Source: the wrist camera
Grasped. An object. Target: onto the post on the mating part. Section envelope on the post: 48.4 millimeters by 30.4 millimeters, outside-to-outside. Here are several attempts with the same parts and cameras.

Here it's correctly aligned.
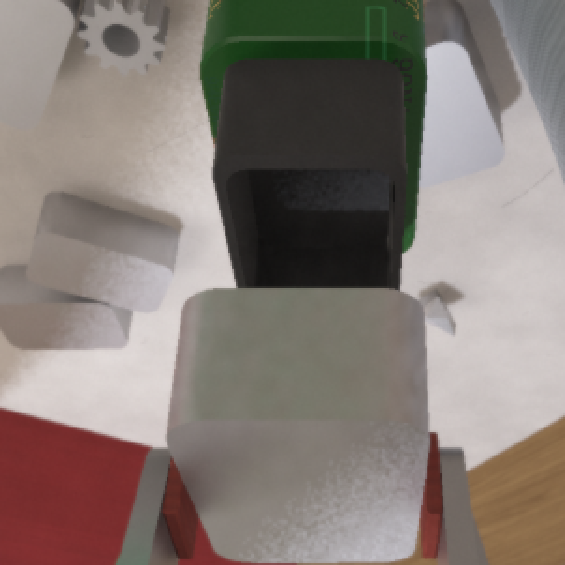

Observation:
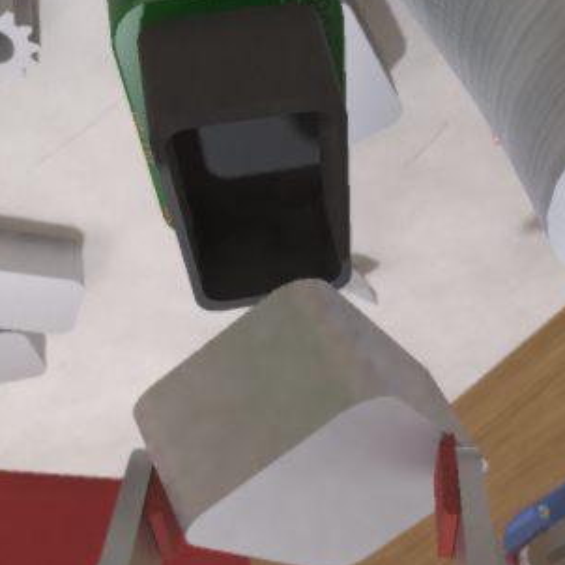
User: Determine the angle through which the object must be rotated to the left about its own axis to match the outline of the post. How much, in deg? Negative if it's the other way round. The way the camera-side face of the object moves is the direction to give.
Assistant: -27
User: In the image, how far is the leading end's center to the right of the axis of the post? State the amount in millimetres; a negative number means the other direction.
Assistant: 0.0
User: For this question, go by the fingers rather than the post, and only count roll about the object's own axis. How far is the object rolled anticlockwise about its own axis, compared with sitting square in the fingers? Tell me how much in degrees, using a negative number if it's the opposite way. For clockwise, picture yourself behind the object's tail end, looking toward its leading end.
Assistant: 27
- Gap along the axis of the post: 32.4 mm

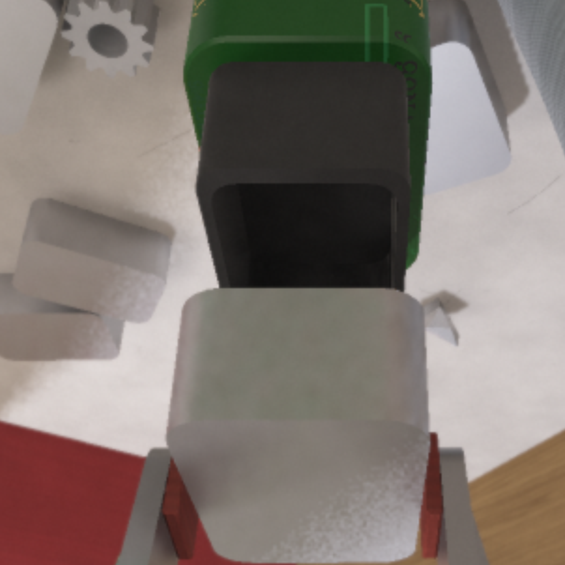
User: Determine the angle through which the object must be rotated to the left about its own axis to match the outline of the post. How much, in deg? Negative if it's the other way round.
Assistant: 0
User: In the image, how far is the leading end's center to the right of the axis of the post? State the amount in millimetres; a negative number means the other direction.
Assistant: 0.7
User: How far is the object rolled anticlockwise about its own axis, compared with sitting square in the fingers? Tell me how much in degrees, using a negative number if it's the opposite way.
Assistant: 0
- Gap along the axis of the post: 15.2 mm

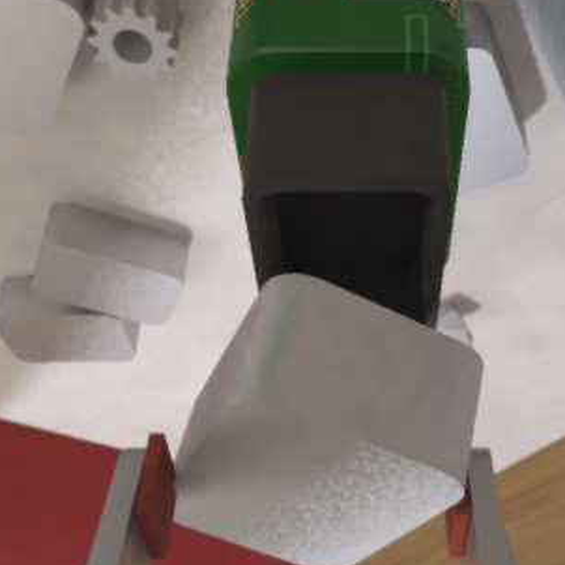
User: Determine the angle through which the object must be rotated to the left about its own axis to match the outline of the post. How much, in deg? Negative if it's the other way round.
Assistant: 24
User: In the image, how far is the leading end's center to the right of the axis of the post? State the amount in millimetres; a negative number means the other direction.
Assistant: -3.6
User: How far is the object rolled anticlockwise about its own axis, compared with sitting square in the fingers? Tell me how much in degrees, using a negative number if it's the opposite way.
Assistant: -24
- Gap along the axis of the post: 16.1 mm

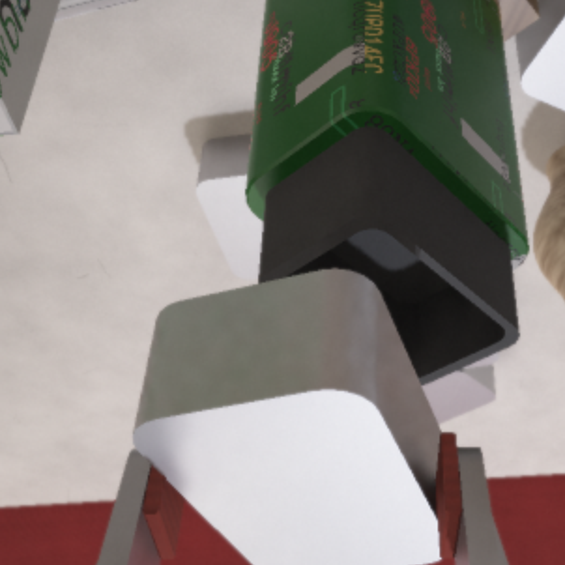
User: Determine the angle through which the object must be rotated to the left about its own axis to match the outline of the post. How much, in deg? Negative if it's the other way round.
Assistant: 24
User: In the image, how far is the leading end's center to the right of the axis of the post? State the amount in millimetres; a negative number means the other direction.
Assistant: -13.9
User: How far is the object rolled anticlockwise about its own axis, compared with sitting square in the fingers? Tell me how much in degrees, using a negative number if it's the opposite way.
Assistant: 18
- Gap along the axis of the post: 26.9 mm

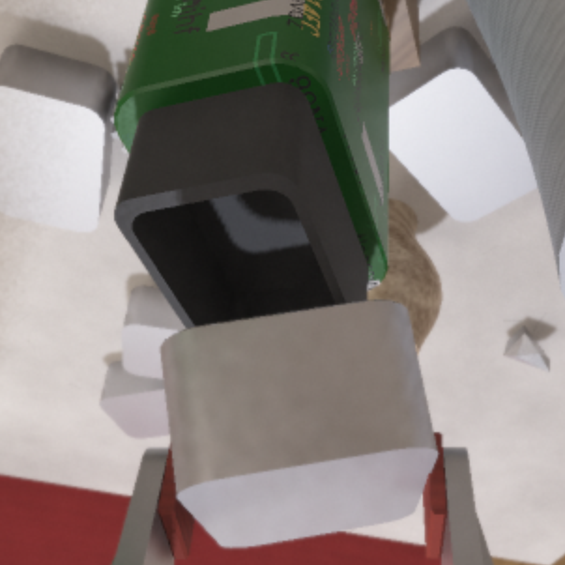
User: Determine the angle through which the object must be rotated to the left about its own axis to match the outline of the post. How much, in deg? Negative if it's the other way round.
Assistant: 15
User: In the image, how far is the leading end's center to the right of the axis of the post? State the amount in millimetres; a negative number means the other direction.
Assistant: 8.4
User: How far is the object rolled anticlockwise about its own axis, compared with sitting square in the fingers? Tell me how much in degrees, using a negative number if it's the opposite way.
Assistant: -1
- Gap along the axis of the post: 19.6 mm

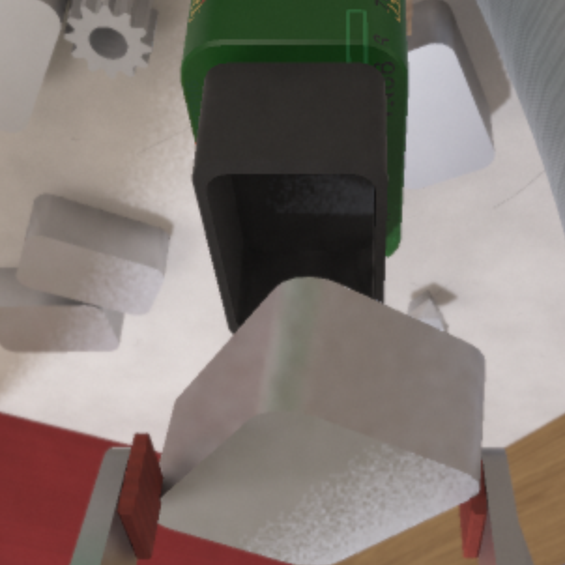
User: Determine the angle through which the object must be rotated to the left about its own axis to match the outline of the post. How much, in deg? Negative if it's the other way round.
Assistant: 31
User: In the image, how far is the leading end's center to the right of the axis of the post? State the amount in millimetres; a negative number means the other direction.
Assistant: 3.9
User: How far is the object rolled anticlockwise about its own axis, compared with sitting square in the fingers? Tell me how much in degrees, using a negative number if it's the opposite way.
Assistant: -31
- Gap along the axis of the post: 25.3 mm

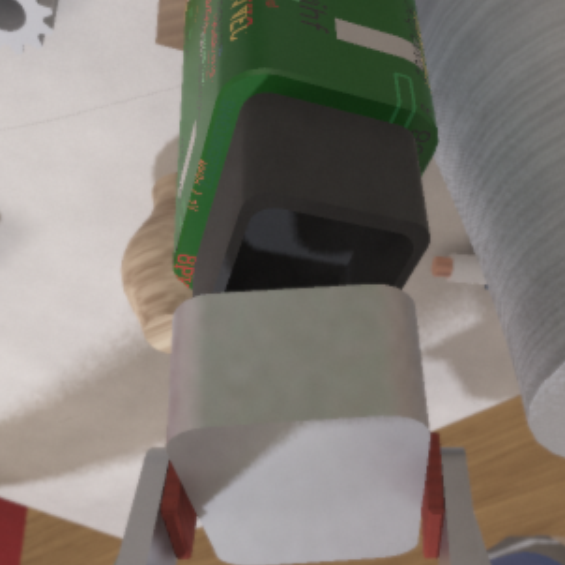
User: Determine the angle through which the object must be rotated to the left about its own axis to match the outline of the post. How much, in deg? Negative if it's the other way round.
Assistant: -21
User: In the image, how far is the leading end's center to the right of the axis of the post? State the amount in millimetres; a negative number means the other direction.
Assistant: 0.1
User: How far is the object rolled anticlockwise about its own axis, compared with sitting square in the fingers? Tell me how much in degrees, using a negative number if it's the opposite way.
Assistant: 1
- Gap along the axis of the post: 16.6 mm
